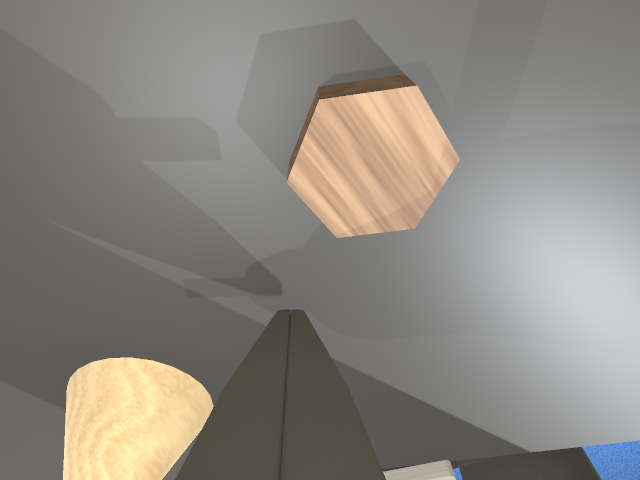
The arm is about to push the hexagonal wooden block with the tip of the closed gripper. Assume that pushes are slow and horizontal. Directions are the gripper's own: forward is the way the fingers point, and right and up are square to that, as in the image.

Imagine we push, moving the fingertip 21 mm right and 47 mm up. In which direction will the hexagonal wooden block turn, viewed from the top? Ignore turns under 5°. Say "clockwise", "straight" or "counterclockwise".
straight

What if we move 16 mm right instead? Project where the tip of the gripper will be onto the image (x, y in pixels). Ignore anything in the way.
[331, 314]
